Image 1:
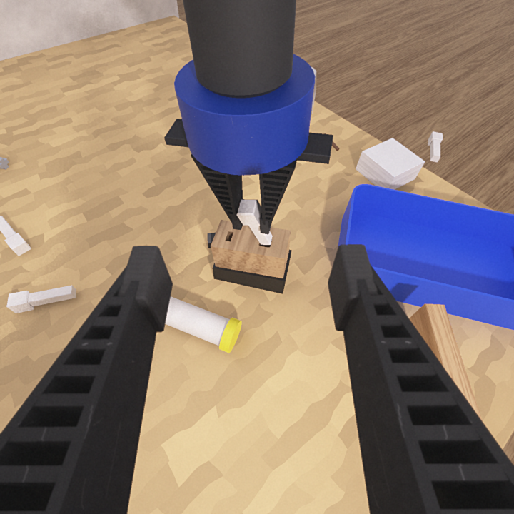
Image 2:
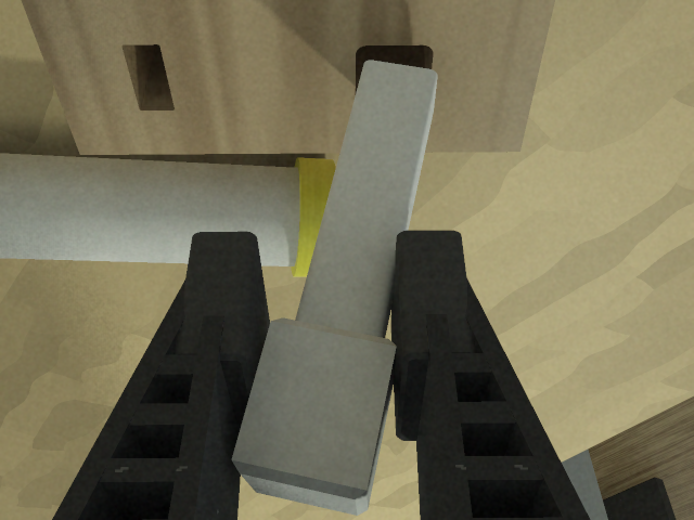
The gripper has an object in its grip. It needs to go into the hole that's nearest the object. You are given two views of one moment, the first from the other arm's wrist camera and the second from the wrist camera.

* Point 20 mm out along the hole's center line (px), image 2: (399, 178)
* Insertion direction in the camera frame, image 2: [0.00, -0.78, 0.62]
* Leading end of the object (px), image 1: (266, 239)
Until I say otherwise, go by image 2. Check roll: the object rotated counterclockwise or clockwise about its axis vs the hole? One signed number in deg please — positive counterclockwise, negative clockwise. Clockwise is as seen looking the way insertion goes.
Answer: 0
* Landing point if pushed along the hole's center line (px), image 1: (266, 241)
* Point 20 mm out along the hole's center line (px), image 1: (265, 228)
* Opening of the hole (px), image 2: (393, 77)
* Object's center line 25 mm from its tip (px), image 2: (361, 247)
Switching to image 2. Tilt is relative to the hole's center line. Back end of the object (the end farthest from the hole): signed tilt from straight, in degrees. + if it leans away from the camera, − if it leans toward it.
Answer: 12°
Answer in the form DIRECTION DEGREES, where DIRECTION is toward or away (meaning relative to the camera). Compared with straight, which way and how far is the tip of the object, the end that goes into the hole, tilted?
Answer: toward 12
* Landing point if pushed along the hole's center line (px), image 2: (398, 74)
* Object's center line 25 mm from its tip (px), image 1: (258, 226)
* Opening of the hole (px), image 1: (265, 242)
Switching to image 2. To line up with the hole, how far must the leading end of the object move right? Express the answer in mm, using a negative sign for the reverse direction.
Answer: -0.8
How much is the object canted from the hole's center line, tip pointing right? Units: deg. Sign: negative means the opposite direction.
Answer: 14
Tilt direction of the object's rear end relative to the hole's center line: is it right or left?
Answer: Left
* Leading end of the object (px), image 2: (399, 88)
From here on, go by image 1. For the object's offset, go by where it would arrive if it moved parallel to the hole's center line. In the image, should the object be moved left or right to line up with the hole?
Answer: Left
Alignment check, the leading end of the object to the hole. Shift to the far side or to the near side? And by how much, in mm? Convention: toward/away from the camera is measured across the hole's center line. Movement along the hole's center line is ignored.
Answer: 0.3 mm to the near side
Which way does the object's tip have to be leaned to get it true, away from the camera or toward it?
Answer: Toward
